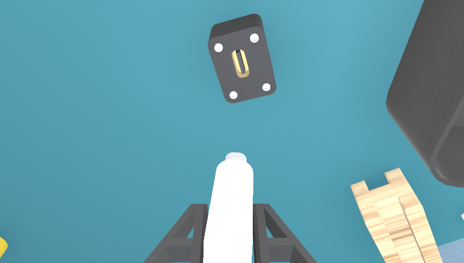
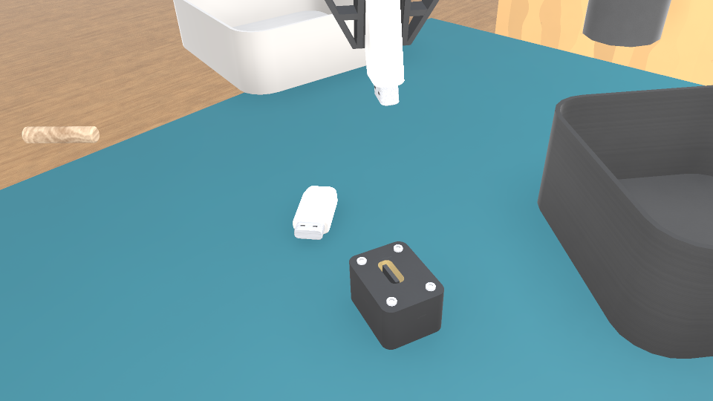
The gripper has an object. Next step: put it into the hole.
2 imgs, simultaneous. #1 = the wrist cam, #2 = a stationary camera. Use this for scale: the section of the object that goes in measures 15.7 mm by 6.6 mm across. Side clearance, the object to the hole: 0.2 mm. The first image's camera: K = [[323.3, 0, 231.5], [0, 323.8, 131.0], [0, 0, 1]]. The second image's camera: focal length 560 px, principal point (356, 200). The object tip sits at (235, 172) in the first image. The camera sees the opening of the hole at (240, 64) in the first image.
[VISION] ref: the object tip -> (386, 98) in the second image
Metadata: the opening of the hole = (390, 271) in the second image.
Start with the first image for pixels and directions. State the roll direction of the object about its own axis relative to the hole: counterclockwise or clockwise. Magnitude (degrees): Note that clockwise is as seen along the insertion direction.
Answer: Clockwise, 16 deg

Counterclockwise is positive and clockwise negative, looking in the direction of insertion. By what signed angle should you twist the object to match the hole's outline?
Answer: +16°

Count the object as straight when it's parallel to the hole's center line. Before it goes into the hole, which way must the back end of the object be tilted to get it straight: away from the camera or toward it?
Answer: The back end must be tilted 6° away from the camera.

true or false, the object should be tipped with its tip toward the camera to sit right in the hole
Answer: true
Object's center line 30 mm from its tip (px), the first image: (229, 247)
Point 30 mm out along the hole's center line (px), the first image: (241, 90)
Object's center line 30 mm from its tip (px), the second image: (380, 12)
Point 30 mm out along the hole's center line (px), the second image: (391, 218)
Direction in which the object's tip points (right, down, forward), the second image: [0.09, 0.86, 0.50]
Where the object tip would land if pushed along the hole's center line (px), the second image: (386, 273)
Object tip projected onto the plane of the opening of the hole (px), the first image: (237, 64)

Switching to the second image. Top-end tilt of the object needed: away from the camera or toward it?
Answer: The top end needs tilting 5° toward the camera.

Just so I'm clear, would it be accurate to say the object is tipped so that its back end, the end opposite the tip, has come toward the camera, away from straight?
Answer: No

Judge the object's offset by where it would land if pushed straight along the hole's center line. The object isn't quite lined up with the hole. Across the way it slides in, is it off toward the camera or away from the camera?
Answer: toward

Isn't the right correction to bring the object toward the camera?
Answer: No
